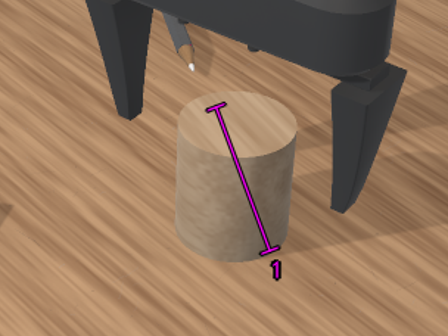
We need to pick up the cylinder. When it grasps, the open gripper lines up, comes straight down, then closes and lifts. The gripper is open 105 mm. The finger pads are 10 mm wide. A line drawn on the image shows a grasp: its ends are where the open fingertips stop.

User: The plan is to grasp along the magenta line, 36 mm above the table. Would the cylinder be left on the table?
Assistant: No
